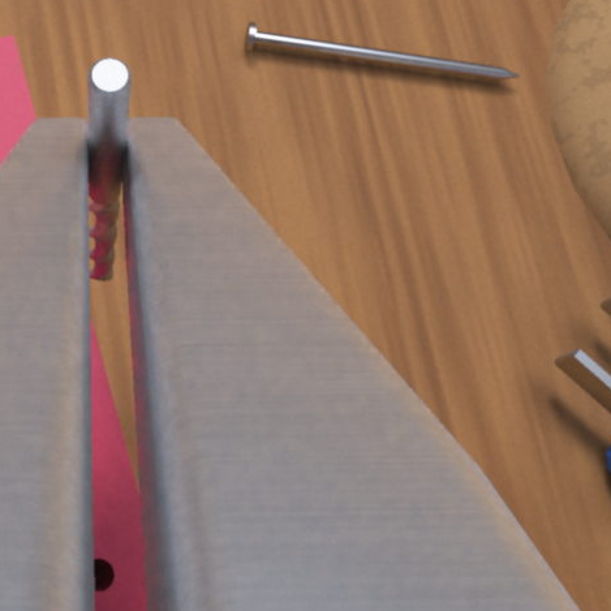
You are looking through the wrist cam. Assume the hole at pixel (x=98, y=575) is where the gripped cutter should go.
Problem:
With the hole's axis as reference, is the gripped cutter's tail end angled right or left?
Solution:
Left
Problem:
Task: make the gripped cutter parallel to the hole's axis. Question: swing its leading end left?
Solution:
Yes
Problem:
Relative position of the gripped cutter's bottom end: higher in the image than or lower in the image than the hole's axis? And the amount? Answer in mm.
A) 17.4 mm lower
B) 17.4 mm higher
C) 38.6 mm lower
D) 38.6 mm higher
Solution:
D
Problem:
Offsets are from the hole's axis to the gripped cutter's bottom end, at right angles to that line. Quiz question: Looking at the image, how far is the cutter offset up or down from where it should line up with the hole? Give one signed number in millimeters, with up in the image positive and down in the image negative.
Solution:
+38.6 mm
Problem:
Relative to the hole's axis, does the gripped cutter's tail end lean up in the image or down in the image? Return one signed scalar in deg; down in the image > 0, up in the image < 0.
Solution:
-1
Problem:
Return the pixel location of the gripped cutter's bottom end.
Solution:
(100, 274)
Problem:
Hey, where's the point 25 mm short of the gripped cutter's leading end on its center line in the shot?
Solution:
(103, 215)
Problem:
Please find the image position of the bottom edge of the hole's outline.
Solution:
(98, 591)
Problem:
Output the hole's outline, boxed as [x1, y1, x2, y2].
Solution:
[83, 558, 114, 591]
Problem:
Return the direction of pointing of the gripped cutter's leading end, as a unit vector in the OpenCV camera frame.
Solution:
[-0.01, 0.36, 0.93]
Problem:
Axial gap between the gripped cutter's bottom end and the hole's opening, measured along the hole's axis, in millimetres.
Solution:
Can't tell exactly when looking along the axis: probably 0 to 7 mm. A look from the side would help.
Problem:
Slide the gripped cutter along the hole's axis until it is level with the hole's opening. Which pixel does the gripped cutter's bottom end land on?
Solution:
(99, 277)
